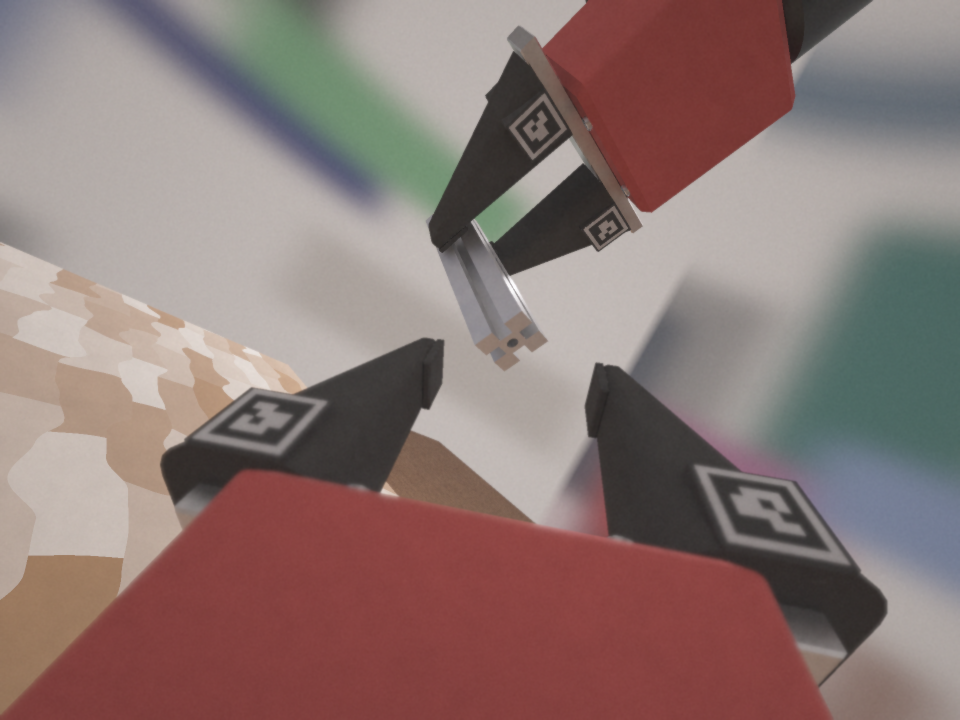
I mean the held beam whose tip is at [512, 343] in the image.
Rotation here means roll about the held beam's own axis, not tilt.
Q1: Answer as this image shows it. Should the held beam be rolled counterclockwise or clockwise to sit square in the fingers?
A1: Counterclockwise
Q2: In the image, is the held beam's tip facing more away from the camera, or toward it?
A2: Toward
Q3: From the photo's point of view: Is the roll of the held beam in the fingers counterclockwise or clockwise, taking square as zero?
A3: Clockwise
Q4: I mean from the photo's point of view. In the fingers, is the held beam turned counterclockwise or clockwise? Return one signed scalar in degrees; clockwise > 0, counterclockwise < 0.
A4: 5
